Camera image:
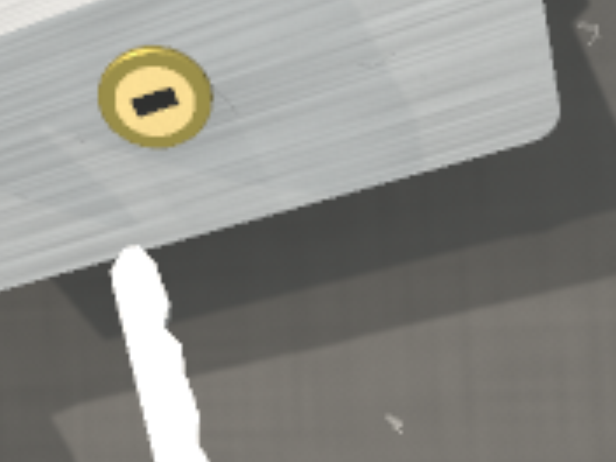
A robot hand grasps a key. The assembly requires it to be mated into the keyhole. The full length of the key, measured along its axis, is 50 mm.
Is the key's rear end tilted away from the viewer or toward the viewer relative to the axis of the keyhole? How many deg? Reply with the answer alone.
away, 11°
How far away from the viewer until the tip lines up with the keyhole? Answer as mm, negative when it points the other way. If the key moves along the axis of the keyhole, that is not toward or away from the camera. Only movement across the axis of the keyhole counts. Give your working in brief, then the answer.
Tip at (131, 253), keyhole at (154, 102)
Gap along the axis ≈ 38.0 mm
Pushed straight in, it lands at (150, 83)
Its miss has a component of 17.7 px toward the viewer
Scale that way ≈ 5.85 px/mm
Offset = 17.7 / 5.85 = 3.0 mm
So: 3.0
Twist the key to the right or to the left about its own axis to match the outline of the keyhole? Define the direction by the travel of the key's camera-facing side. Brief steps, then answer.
Across its tip, its midline runs from (124, 255) to (138, 252)
Matched to the keyhole, that would run from (124, 256) to (138, 250)
So it's rolled about 20° to the right
So: left
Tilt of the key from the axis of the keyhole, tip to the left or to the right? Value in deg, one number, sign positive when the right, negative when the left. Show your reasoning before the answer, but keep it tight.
Tip at (131, 253)
20 mm back along its center line: (168, 397)
If it were straight, that would be at (117, 378)
The difference has a component of 53.6 px to the right
At about 9.33 px/mm, that's 53.6 / 9.33 = 5.7 mm
Its rear end leans asin(5.7 / 20) = 17° that way, so its tip points to the left
So: -17
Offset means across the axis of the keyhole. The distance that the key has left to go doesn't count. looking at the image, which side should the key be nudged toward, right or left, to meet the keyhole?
right
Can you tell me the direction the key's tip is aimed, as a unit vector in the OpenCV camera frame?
[-0.23, -0.82, 0.53]
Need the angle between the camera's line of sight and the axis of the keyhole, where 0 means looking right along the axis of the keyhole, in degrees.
33°
